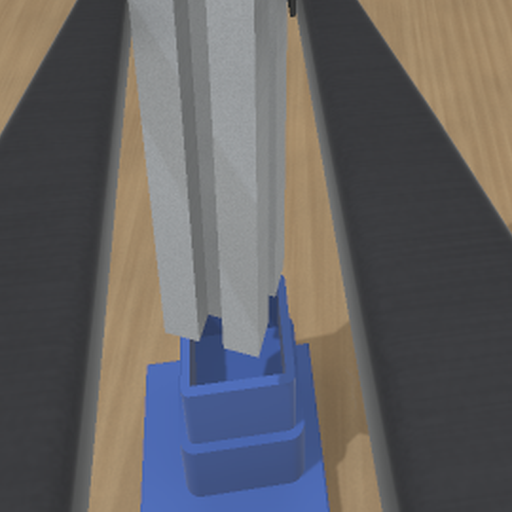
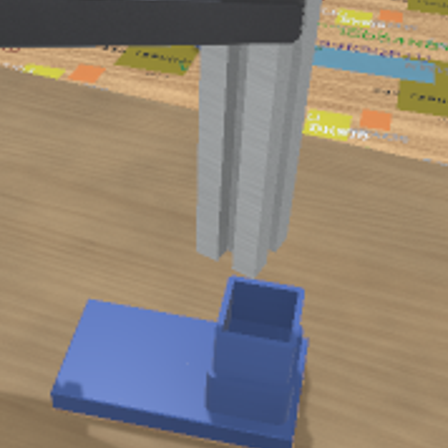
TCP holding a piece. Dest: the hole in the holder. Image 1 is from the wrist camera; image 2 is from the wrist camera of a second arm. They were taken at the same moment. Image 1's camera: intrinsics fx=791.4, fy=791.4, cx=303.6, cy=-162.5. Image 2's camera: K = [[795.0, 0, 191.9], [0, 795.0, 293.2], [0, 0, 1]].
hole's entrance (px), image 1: (235, 330)
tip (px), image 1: (226, 297)
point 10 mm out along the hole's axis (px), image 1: (233, 306)
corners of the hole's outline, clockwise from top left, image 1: (190, 292), (276, 281), (285, 373), (190, 386)
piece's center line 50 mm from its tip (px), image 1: (219, 135)
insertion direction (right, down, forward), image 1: [0.00, 0.87, 0.48]
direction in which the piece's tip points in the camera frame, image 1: [-0.02, 0.87, 0.48]
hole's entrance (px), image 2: (261, 310)
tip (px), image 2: (241, 244)
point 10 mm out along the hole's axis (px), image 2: (263, 290)
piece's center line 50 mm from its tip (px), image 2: (253, 109)
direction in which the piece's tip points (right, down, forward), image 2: [-0.01, 0.63, 0.77]
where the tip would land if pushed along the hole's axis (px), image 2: (236, 303)
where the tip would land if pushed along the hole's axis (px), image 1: (232, 368)
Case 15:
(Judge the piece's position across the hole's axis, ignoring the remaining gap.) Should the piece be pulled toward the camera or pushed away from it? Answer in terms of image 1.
pushed
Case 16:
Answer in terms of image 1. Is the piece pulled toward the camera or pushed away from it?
pulled
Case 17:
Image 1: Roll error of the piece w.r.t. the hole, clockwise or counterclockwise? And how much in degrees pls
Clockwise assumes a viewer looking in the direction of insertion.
clockwise, 21°
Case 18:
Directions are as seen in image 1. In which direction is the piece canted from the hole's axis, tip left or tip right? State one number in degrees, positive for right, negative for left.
-1
